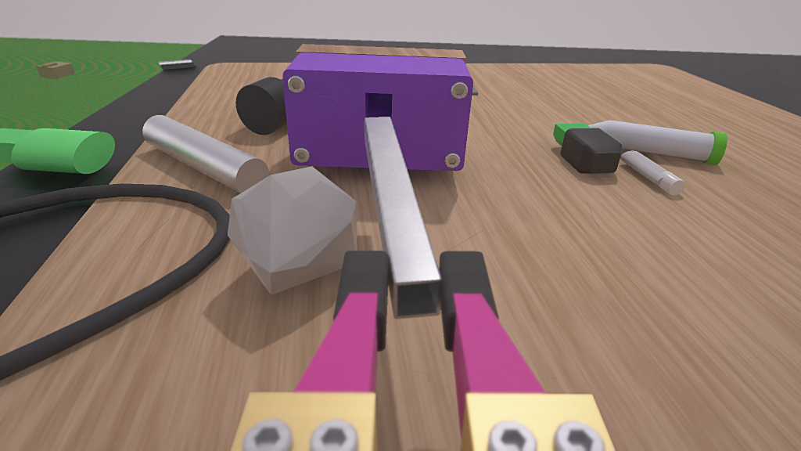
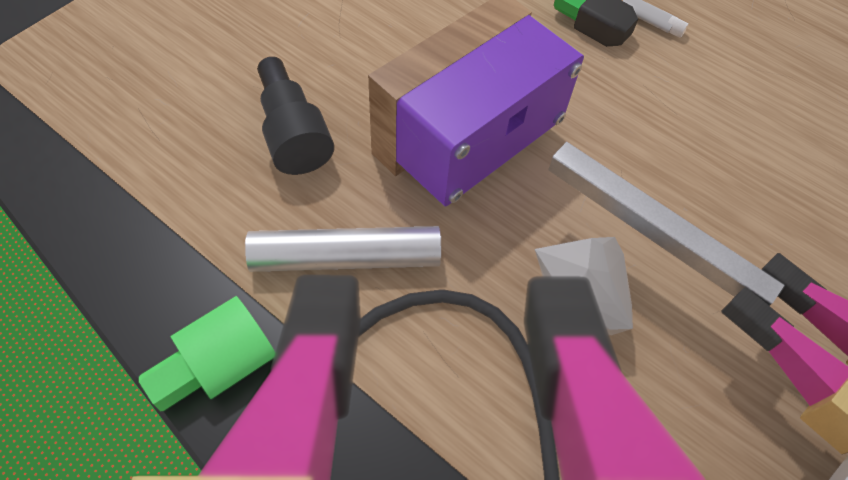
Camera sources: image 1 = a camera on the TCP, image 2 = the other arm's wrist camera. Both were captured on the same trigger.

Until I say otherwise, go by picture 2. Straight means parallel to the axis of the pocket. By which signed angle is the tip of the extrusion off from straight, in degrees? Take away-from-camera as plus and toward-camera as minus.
-5.2°

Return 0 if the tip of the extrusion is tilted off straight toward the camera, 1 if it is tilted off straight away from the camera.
0

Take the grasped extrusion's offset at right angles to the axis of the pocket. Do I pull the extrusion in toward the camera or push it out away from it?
Pull it in toward the camera, 1.9 mm.

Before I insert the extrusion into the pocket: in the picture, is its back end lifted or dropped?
Lifted

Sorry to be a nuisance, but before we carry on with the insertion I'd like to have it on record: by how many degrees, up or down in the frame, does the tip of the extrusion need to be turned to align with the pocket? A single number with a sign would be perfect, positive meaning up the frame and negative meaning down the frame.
+5.6°
